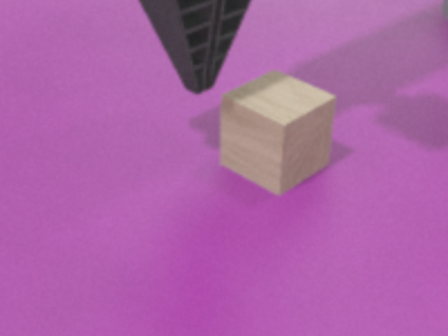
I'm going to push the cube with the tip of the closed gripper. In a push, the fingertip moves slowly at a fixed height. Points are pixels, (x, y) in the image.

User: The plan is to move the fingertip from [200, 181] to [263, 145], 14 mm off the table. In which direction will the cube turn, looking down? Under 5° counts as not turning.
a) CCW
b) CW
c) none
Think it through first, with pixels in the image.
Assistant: In the image, it goes mostly right.
The center of mass is at [276, 130]. Projected to the push's height, it's at [276, 138].
The push's line passes through the center of mass.
Pushing right, through the center of mass, slides it with almost no turn.
Answer: c
